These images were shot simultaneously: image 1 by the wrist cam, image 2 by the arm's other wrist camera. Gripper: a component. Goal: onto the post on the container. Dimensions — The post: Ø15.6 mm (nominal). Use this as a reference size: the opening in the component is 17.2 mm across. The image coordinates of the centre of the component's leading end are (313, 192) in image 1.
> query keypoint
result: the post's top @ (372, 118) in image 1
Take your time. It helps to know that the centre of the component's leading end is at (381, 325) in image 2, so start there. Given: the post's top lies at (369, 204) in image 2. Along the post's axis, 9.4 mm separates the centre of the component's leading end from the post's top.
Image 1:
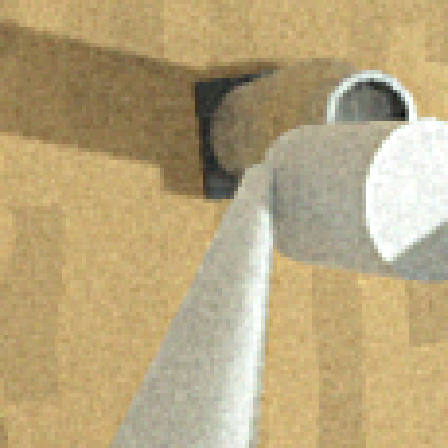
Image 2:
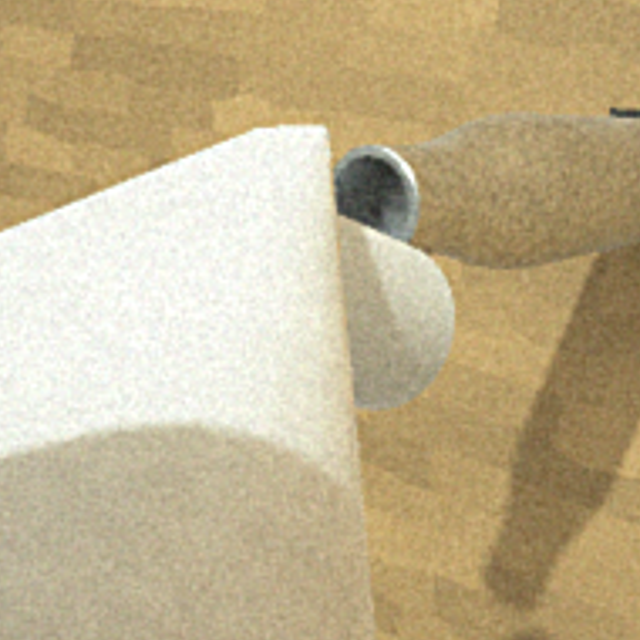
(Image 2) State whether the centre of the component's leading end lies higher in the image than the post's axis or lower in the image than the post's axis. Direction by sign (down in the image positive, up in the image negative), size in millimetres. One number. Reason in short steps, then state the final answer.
Leading end at (381, 325), post at (369, 204)
Gap along the axis ≈ 9.4 mm
Pushed straight on, it lands at (425, 313)
Its miss has a component of 117.2 px down in the image
Scale that way ≈ 7.76 px/mm
Offset = 117.2 / 7.76 = 15.1 mm
Answer: 15.1

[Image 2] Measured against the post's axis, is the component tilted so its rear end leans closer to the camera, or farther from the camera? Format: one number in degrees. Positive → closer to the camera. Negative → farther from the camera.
7

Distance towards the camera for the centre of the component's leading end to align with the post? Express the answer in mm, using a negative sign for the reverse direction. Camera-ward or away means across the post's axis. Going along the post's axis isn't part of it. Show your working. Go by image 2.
Image 2: leading end at (381, 325), post at (369, 204)
Image 1: leading end at (313, 192), post at (372, 118)
Let g be the gap along the axis, d the offset away from image 2's camera, and s the offset downward in image 2
s ≈ 15.1 mm
In image 2 it looks -0.1 mm out along the axis: 0.61 g + 0.79 d - 0.08 s = -0.1
In image 1 it looks 9.7 mm across the axis (down is positive): -0.97 d + 0.26 s = 9.7
Solving: g = 9.5 mm, d = -6.0 mm
Answer: -6.0

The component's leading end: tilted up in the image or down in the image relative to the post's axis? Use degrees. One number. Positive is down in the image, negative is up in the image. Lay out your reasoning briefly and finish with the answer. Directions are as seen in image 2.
Leading end at (381, 325)
10 mm back along its center line: (334, 311)
If it were straight, that would be at (327, 339)
The difference has a component of 26.3 px up in the image
At about 9.04 px/mm, that's 26.3 / 9.04 = 2.9 mm
Its rear end leans asin(2.9 / 10) = 17° that way, so its leading end points down in the image
Answer: 17

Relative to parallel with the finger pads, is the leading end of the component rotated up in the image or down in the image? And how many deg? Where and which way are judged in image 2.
down, 33°

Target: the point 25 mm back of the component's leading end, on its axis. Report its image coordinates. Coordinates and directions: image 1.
(409, 198)

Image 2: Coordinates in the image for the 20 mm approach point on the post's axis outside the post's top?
(262, 214)

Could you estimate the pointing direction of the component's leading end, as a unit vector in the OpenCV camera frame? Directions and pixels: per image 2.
[0.50, 0.23, 0.84]

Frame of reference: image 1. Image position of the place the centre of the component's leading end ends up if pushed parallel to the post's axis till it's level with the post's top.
(300, 191)

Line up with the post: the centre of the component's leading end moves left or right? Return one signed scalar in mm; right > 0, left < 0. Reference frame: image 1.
11.7

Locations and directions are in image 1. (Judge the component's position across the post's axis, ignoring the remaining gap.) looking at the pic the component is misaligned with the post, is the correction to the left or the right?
to the right
